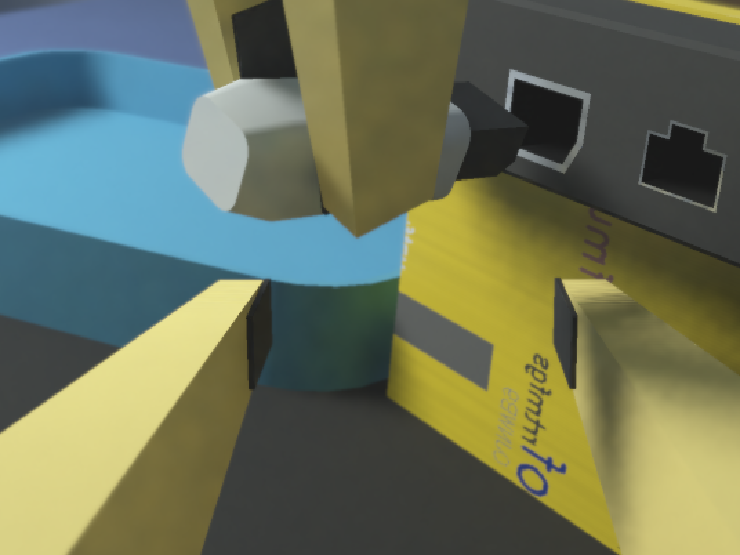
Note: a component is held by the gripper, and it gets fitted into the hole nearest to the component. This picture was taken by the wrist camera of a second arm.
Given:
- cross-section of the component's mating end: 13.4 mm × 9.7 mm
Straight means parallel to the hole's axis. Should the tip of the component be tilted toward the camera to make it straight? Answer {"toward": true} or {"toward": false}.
{"toward": true}
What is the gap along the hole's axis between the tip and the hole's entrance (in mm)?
7 mm
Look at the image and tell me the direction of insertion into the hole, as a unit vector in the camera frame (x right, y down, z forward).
[0.76, -0.11, 0.64]
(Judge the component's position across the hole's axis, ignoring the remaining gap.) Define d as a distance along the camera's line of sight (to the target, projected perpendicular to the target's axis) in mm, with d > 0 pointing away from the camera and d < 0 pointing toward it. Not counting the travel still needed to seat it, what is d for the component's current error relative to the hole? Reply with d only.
5
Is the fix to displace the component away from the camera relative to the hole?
No
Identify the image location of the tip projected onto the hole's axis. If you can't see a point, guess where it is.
(509, 126)
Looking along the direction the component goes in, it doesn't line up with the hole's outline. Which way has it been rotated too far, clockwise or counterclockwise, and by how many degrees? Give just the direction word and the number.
clockwise 15.5
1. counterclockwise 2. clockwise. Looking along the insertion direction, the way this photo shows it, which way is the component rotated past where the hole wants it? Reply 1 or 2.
2
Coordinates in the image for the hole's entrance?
(543, 122)
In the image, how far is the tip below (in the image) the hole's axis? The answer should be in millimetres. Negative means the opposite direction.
1
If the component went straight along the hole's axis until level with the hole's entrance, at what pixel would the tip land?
(522, 128)
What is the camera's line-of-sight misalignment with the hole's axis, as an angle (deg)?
43.2°
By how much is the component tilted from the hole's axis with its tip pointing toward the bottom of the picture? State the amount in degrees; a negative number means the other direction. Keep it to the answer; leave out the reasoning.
1.3
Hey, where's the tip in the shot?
(488, 132)
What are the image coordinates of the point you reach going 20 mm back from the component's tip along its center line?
(387, 139)
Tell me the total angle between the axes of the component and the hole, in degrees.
2.9°
